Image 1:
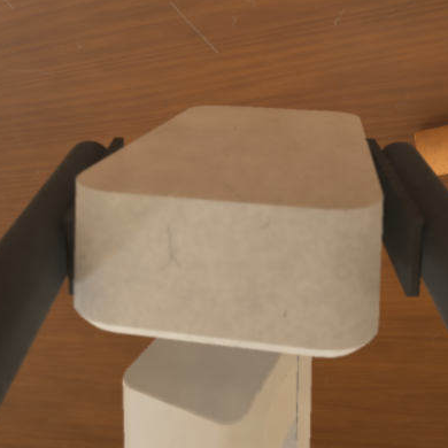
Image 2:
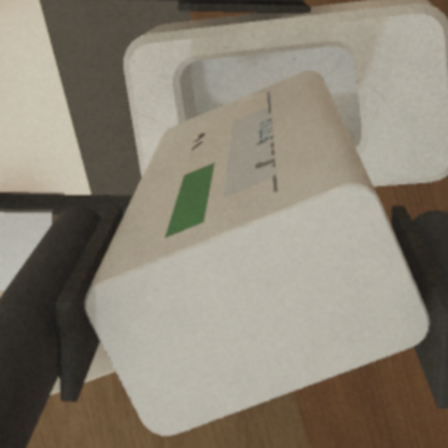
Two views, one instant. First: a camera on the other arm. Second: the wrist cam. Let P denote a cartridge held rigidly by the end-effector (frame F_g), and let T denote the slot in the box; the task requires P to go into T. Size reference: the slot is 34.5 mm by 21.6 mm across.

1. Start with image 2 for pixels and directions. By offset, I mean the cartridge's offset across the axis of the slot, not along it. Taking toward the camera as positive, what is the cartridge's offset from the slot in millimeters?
-3.6 mm
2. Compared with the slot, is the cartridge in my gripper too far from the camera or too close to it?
It's too far from the camera.
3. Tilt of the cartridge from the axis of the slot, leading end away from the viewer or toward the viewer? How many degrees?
3° away
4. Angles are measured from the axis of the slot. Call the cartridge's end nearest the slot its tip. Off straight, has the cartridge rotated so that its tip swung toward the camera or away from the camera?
Away from the camera
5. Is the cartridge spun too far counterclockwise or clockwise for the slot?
Counterclockwise
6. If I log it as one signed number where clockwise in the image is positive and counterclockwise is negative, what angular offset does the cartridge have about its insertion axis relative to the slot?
-16°
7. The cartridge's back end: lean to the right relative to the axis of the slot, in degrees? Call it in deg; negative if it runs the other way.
5
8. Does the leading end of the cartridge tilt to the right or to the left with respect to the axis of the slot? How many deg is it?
5° left
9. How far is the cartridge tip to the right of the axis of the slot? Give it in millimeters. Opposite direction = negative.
-0.1
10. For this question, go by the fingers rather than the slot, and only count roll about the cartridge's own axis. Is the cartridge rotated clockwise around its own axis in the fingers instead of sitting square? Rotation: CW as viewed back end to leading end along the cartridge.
No
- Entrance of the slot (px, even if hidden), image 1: (252, 246)
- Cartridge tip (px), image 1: (227, 332)
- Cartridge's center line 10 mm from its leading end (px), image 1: (227, 391)
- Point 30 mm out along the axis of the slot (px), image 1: (247, 438)
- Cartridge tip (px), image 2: (256, 145)
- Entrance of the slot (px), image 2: (269, 109)
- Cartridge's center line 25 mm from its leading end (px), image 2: (256, 195)
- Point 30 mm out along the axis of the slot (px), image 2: (252, 158)
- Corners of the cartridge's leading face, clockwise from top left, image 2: (156, 133), (317, 65), (357, 157), (198, 222)
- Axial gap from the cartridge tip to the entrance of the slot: 12.8 mm
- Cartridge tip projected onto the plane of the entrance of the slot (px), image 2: (263, 125)
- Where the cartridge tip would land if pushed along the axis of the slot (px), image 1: (230, 248)
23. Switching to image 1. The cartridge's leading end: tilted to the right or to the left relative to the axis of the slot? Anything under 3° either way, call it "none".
none
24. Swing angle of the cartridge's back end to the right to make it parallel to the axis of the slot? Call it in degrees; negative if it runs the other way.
-1
